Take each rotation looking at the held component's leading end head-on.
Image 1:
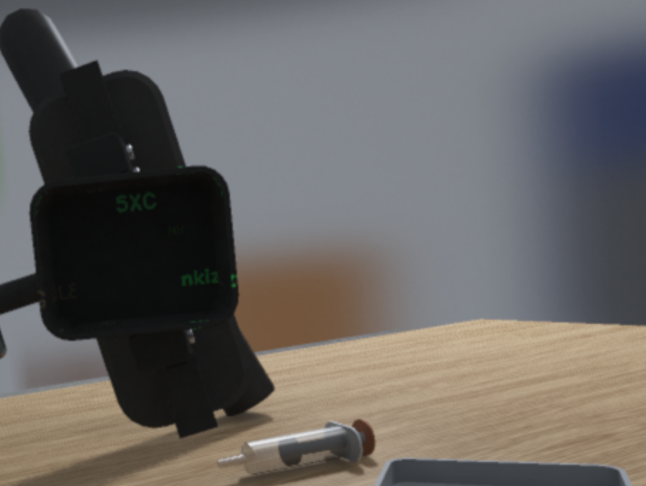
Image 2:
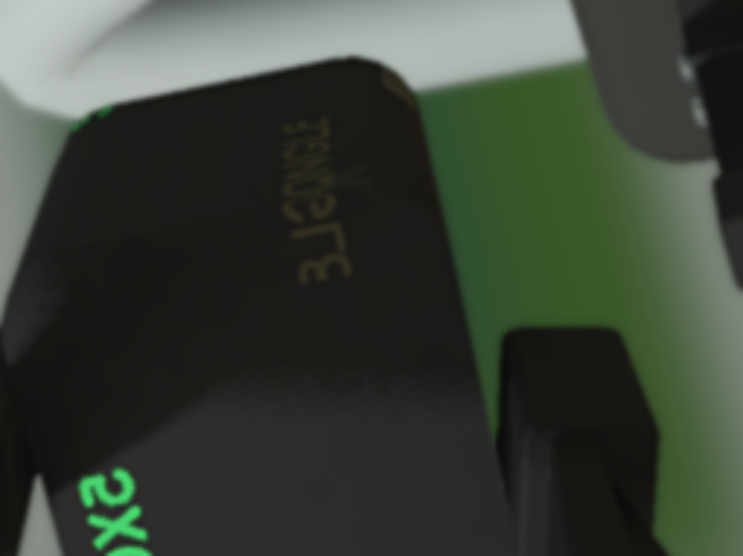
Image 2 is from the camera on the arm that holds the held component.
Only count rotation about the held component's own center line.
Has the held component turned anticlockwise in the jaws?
No
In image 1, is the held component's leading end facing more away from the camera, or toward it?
Toward
